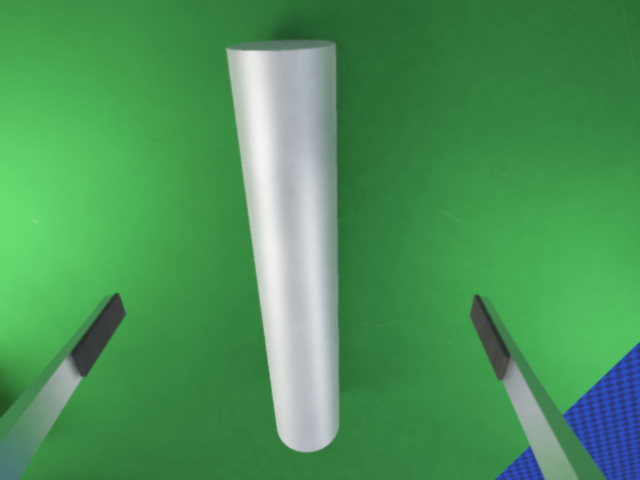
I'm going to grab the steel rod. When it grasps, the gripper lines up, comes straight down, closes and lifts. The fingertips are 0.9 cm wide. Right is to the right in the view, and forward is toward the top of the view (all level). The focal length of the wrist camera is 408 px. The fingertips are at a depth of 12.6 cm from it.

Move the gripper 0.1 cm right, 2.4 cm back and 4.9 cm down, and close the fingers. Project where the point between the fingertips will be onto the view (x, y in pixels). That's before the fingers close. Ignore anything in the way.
(307, 275)

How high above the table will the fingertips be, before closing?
0.9 cm

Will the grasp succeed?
Yes

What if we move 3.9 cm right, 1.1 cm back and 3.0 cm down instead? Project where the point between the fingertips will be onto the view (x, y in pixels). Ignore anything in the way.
(403, 276)

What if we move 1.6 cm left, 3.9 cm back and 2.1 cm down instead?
(261, 347)

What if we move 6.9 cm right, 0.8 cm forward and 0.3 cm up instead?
(532, 293)

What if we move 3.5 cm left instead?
(184, 302)

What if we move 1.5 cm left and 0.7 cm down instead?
(251, 290)

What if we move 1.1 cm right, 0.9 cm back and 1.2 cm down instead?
(332, 301)

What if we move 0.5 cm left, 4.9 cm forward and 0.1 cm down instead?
(269, 149)
